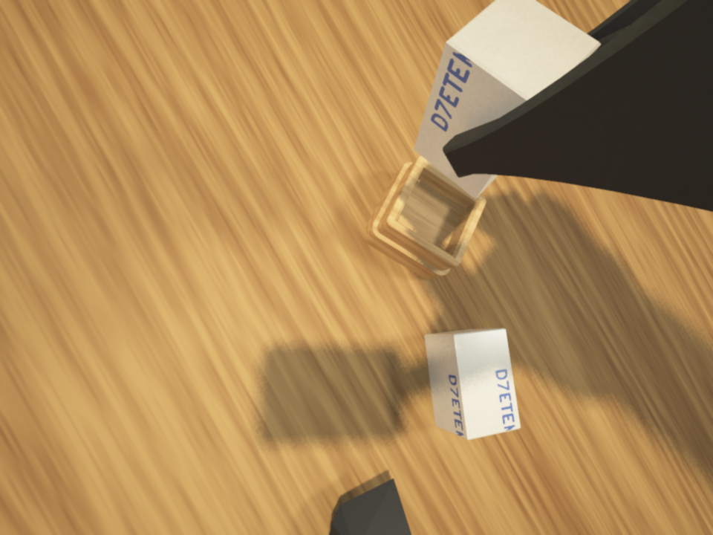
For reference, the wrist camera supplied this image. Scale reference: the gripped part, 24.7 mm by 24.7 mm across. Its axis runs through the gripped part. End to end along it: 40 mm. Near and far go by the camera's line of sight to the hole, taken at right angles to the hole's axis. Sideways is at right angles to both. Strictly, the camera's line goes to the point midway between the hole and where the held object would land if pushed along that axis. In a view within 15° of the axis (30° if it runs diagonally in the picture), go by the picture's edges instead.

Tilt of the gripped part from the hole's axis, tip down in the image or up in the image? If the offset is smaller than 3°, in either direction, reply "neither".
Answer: Down
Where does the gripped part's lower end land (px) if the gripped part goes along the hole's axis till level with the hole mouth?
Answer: (414, 192)
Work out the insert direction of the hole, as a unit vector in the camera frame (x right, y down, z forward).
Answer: [-0.30, 0.17, 0.94]
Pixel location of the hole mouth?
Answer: (439, 210)
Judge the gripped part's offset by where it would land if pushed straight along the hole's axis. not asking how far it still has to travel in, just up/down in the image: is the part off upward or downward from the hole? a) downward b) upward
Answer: b
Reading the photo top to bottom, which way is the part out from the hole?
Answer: Toward the top
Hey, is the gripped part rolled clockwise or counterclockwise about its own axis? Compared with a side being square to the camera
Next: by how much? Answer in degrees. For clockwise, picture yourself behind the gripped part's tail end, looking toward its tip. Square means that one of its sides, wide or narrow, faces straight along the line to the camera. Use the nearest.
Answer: Clockwise, 15°
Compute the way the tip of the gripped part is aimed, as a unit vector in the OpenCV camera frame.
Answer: [-0.04, 0.31, 0.95]
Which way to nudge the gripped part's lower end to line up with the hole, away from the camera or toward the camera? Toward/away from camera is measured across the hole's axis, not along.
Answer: Away
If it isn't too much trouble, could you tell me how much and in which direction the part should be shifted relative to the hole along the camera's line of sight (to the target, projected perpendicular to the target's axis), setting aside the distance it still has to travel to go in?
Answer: 5.4 mm away from the camera
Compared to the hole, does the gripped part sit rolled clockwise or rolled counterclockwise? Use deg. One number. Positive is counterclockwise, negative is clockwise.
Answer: -17
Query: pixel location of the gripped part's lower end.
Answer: (468, 150)
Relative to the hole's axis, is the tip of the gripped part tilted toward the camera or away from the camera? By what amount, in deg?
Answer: Away, 8°
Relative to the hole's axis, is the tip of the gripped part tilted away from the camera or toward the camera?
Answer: Away
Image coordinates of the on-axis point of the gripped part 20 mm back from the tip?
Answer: (491, 106)
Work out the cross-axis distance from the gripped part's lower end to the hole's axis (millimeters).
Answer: 12.9 mm
